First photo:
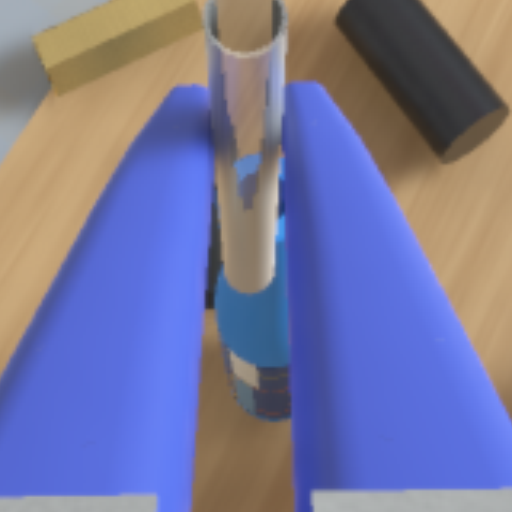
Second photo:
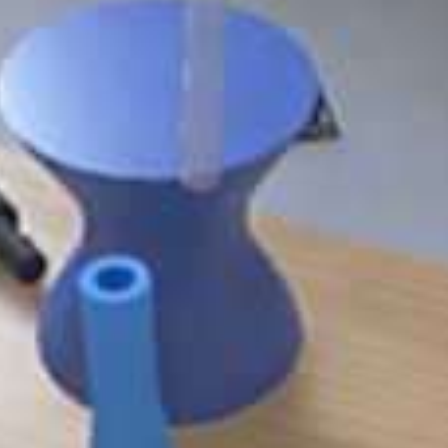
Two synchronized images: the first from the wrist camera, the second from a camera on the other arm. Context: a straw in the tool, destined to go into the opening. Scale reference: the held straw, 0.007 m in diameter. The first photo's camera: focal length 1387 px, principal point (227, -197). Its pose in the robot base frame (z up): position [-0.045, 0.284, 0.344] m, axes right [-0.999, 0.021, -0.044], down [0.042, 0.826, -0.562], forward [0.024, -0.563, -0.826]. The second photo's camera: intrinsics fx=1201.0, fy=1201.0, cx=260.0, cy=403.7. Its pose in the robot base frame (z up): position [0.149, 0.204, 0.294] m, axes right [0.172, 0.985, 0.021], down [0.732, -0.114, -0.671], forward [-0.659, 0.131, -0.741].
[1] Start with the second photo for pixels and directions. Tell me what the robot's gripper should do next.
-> Swing the straw's rear end 3 degrees left, pivoting on its tip. Shift the straw 18.3 mm left. Then push it straight in.
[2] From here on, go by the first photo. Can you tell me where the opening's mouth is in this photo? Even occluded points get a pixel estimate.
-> (262, 197)
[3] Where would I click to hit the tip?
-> (249, 267)
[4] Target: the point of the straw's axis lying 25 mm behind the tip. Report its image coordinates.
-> (248, 221)
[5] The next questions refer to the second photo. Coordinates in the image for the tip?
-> (199, 179)
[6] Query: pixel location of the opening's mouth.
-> (114, 278)
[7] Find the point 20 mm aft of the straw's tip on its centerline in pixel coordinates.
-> (203, 89)
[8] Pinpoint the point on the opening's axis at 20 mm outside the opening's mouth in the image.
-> (107, 203)
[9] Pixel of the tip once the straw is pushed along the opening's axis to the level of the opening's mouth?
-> (201, 276)
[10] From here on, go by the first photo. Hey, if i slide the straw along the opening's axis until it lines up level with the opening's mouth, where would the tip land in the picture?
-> (254, 315)
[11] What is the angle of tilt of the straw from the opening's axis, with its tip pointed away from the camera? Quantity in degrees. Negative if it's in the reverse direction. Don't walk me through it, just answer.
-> 4
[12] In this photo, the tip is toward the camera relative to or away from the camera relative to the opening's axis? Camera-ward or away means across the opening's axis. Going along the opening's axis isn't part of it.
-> Toward
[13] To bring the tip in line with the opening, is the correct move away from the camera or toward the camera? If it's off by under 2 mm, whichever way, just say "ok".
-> Away
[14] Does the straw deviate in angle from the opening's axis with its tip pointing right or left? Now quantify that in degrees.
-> 1 degree left
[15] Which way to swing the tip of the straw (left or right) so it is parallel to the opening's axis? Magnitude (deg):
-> 1 degree right
